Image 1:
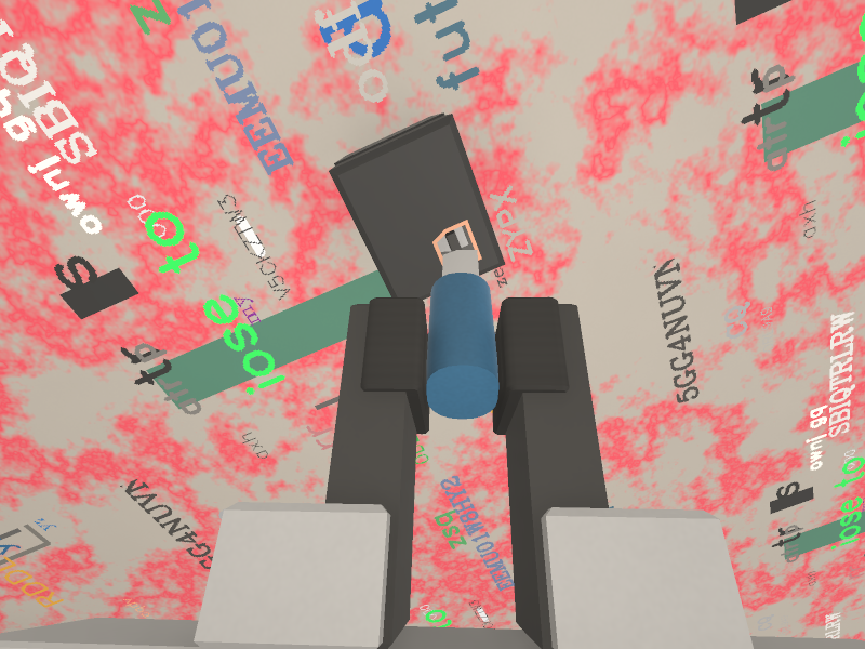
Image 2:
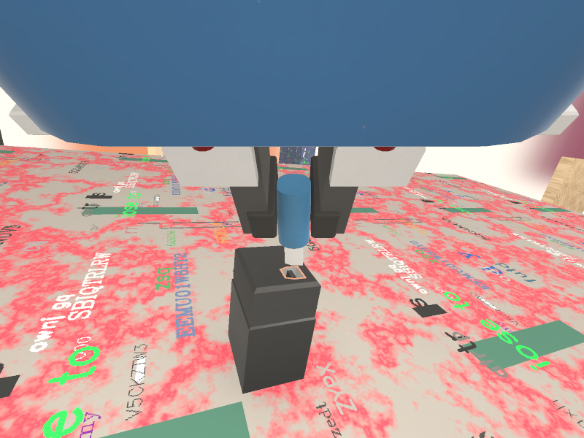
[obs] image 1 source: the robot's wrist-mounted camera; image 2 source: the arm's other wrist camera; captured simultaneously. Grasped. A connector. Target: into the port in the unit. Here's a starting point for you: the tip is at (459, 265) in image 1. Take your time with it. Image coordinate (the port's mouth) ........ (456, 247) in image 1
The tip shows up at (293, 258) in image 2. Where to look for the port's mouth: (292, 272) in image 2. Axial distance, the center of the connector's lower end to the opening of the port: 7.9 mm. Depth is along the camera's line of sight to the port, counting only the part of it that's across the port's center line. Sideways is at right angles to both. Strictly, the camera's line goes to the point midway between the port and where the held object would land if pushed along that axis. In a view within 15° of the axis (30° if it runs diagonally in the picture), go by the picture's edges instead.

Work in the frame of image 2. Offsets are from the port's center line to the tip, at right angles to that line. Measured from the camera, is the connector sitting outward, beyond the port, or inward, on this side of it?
Inward

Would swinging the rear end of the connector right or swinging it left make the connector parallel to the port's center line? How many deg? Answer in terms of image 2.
6° right

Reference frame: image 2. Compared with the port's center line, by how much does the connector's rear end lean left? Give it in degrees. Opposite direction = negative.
6

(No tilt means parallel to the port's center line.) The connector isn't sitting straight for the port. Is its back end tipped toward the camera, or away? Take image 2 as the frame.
Toward

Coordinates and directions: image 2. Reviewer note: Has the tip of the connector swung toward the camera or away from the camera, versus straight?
The tip has swung 18° away from the camera.

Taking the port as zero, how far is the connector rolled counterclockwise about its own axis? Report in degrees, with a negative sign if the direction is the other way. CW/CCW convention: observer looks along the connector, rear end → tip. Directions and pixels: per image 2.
-20

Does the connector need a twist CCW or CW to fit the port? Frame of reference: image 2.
It needs a 20° twist CCW.
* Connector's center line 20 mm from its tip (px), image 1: (461, 326)
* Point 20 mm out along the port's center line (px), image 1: (471, 273)
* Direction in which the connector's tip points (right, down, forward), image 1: [0.03, -0.68, 0.73]
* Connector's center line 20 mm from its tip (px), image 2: (293, 220)
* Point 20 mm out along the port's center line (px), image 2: (298, 230)
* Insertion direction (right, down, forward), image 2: [-0.14, 0.92, 0.37]
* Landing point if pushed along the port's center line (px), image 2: (291, 274)
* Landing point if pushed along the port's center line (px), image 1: (454, 255)
